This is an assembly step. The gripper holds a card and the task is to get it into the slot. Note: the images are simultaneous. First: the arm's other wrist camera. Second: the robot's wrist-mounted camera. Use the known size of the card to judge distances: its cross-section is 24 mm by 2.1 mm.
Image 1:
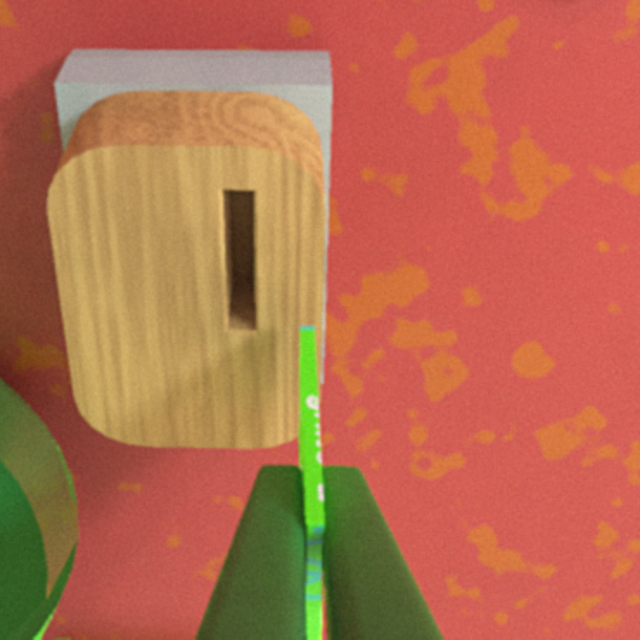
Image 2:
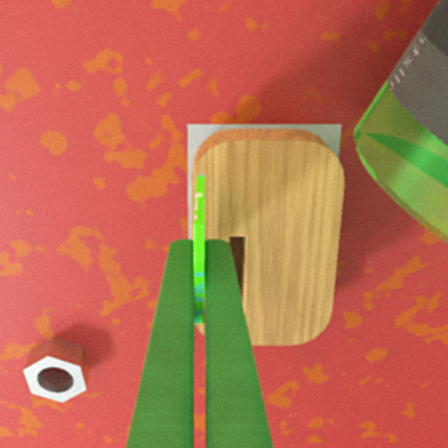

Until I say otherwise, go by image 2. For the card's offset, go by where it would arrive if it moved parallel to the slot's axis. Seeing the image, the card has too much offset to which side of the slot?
The left
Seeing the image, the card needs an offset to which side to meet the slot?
The right
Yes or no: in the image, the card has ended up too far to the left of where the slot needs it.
Yes
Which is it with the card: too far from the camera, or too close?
Too close to the camera, 20 mm.
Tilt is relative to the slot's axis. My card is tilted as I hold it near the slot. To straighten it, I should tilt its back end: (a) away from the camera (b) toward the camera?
b
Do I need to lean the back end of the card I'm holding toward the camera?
Yes.
